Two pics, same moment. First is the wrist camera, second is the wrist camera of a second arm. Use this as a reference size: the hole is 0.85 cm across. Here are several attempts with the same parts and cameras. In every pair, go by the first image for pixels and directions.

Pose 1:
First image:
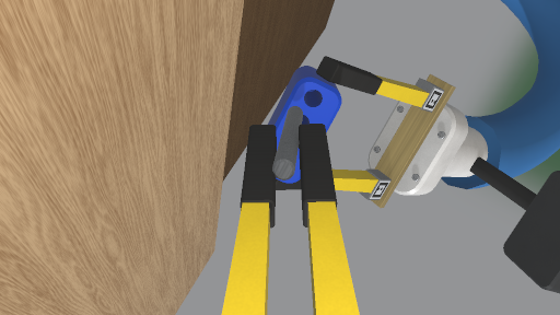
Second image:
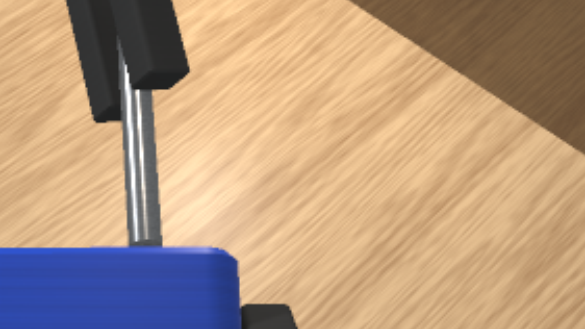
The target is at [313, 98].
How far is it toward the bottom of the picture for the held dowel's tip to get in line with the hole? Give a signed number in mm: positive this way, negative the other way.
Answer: -5.8

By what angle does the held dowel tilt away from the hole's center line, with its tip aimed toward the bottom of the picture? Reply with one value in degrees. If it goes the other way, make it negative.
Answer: 0

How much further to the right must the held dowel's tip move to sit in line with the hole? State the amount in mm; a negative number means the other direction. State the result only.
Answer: +8.4

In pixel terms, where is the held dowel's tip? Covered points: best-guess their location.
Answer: [295, 113]

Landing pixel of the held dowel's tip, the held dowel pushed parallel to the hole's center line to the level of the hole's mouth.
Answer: [295, 110]

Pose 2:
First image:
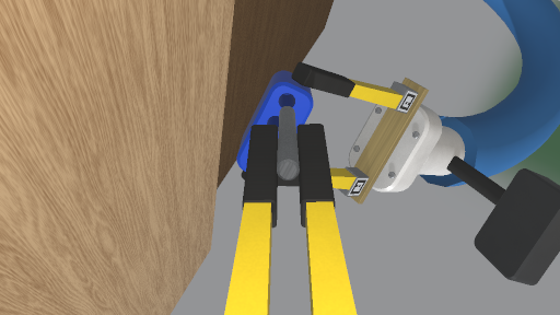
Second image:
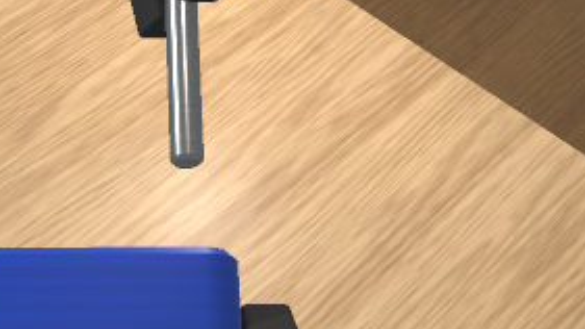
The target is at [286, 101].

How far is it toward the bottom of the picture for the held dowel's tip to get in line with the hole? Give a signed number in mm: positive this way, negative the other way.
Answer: 0.0

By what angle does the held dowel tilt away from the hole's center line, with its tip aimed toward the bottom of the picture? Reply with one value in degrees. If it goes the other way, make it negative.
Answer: 0

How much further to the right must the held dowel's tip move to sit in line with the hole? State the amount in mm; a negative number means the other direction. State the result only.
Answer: 0.0

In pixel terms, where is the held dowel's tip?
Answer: [287, 113]

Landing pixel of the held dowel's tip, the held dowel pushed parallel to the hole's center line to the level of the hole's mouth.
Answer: [286, 101]
